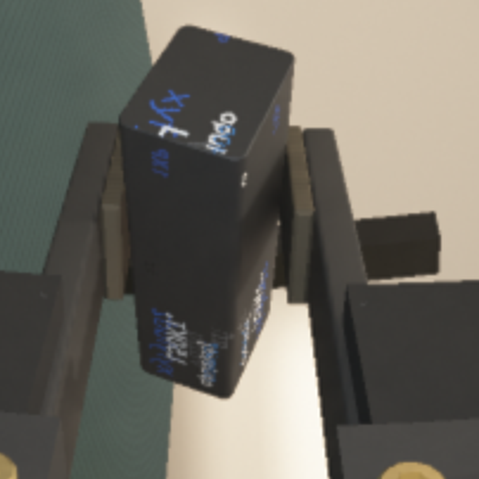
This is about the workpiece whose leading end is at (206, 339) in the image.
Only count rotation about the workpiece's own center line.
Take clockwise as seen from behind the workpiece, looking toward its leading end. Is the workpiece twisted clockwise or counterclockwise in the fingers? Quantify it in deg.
Clockwise, 21°

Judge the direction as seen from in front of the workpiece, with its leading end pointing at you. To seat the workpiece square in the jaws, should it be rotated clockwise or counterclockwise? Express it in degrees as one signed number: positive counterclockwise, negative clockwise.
-21

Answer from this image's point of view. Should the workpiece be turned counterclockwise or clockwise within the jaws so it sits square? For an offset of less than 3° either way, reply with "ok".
Counterclockwise
